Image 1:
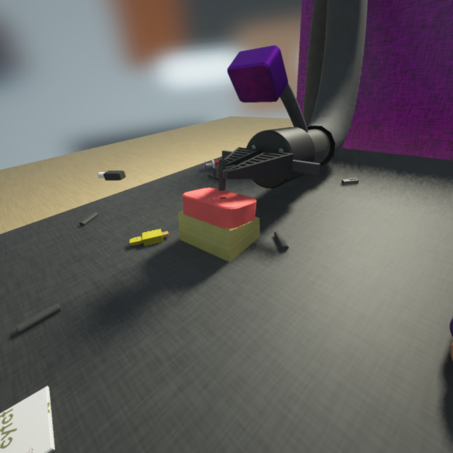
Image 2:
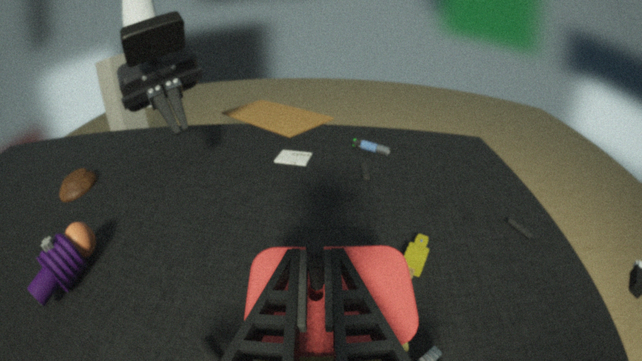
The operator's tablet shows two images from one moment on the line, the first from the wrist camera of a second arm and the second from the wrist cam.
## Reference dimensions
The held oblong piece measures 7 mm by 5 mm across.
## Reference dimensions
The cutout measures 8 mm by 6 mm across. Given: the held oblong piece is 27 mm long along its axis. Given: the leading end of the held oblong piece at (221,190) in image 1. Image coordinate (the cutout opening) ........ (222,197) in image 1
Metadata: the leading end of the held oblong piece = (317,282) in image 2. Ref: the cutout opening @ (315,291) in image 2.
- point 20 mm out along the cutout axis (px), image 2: (314,270)
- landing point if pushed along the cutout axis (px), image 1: (221,197)
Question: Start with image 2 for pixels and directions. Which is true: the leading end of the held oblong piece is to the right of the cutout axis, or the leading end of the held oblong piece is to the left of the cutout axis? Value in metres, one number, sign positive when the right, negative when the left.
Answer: 0.0006
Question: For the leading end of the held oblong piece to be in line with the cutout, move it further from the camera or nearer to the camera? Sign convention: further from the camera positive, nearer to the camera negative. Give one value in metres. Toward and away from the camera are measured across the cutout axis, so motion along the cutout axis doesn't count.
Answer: -0.0011
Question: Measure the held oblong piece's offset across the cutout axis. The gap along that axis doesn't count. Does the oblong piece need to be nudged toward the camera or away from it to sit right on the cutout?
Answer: Toward it
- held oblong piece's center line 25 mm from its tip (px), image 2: (314,246)
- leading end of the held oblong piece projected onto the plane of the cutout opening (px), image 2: (317,289)
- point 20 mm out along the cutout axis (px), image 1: (223,176)
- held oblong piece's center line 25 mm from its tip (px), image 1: (222,162)
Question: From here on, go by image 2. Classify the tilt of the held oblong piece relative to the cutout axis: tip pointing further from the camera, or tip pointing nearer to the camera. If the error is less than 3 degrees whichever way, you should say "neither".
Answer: neither
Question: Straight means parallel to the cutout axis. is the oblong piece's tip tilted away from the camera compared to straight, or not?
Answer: no
